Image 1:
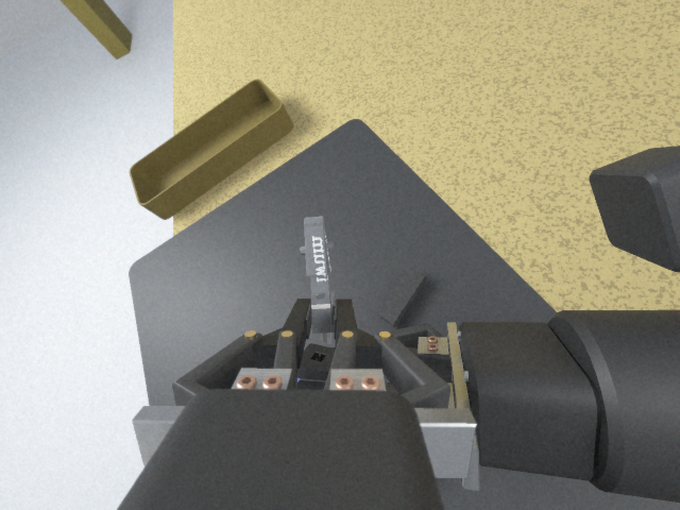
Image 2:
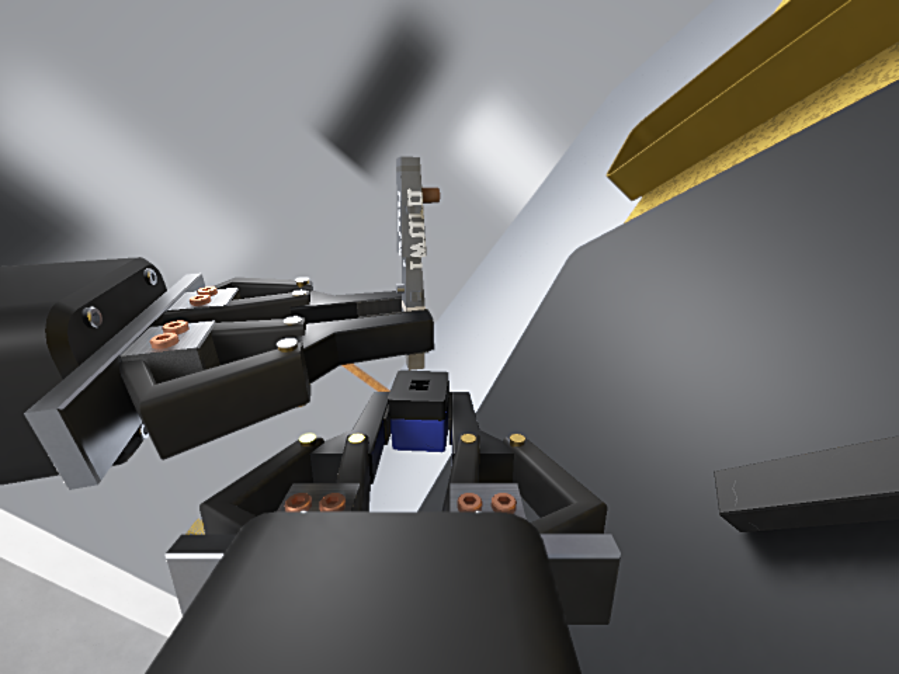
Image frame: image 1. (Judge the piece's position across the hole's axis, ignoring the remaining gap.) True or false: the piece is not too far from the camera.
True
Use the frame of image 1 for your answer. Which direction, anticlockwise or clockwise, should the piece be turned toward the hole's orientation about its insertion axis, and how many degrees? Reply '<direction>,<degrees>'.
clockwise,20
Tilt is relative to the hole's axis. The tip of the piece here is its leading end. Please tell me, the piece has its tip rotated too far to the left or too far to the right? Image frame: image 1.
Too far to the right.
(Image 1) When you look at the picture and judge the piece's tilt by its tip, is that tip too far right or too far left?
The tip is too far right.
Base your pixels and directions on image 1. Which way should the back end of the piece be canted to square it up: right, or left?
It should be canted right.
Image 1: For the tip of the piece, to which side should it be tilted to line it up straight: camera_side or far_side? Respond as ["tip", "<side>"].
["tip", "far_side"]
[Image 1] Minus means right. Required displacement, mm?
4 mm
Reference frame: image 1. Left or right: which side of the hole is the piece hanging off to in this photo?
right
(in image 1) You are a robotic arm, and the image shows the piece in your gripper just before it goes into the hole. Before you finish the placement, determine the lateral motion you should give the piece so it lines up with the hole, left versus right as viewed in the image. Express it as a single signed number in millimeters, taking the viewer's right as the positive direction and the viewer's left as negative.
-4 mm
